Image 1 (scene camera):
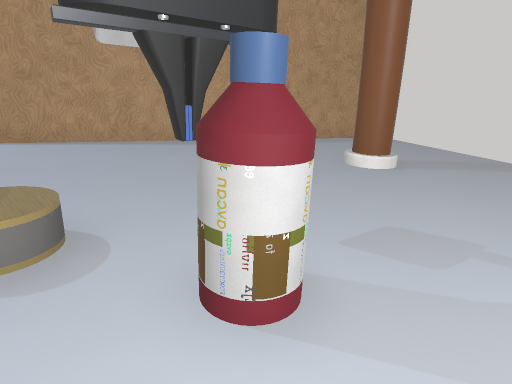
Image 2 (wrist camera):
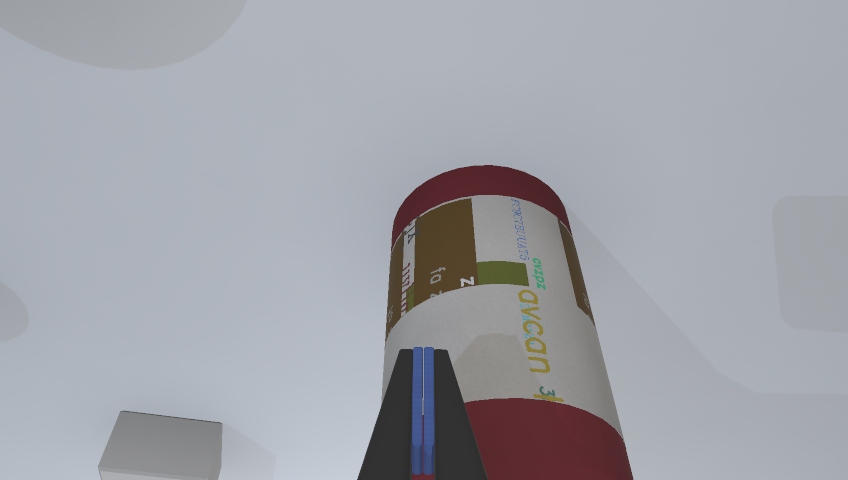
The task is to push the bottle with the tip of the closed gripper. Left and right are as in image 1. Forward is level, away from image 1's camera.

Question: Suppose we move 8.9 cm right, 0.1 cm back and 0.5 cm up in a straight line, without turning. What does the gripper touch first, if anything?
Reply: The bottle
